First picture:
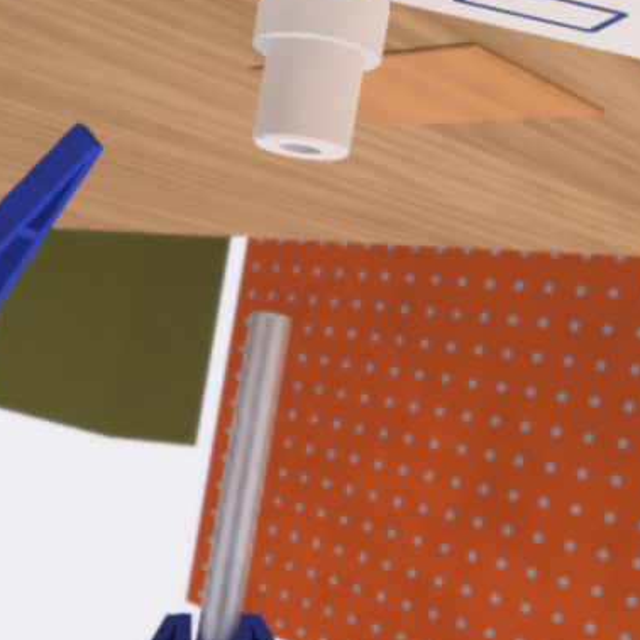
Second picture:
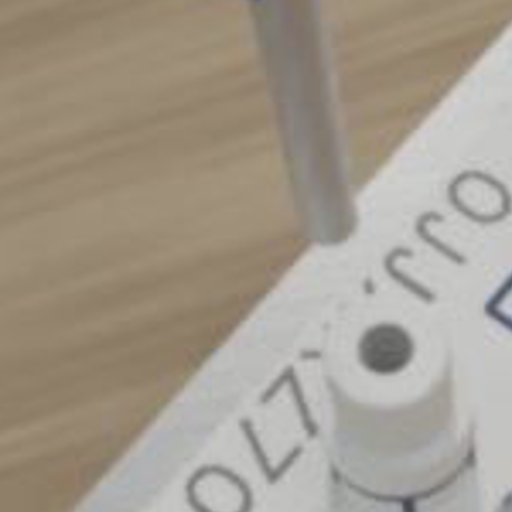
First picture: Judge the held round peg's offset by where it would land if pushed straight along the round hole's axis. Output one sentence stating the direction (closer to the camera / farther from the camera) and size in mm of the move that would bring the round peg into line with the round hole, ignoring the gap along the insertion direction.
Move it 4 mm farther from the camera.

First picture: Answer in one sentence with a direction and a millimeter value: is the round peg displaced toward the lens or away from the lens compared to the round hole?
It is displaced 4 mm toward the lens.
